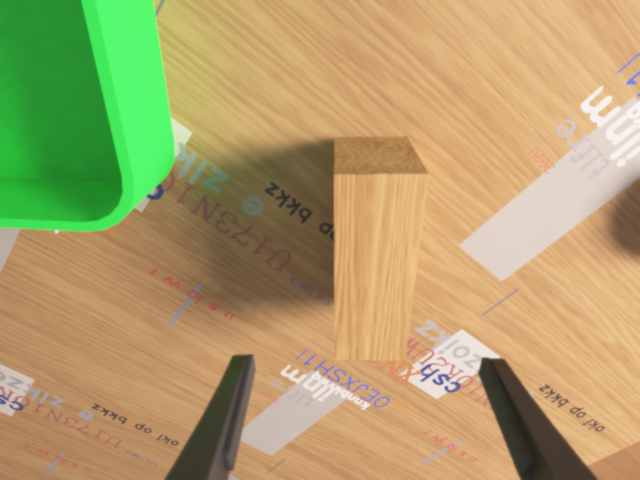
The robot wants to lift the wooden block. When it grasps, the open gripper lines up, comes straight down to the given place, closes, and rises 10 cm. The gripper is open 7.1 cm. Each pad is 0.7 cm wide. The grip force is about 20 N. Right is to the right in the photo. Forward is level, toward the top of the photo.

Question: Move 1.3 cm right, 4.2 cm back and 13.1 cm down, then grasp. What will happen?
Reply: It's held firmly, and lifts cleanly.
